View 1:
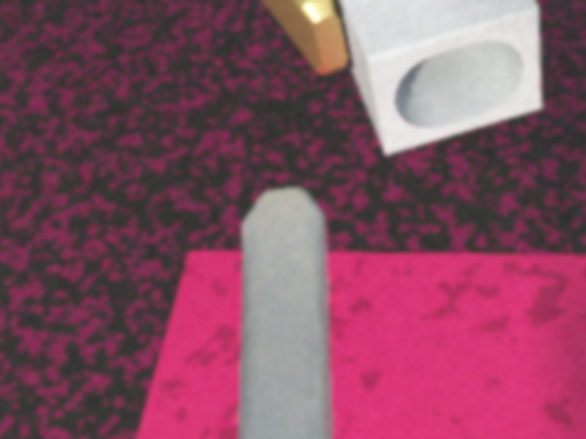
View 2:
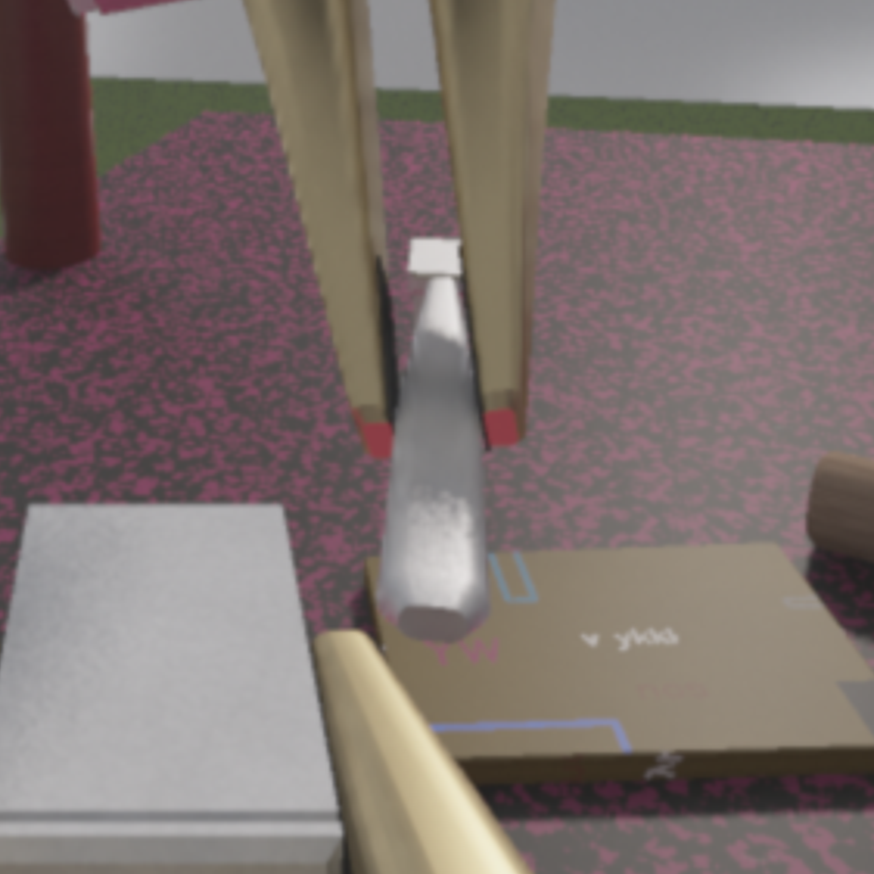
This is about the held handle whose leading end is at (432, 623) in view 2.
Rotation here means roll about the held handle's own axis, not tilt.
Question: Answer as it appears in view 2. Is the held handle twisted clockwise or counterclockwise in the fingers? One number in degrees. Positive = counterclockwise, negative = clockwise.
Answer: -11

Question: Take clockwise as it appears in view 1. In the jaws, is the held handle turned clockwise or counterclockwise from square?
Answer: Counterclockwise

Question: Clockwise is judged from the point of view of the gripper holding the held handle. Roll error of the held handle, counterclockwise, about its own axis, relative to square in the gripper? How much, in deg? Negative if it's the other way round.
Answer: 11
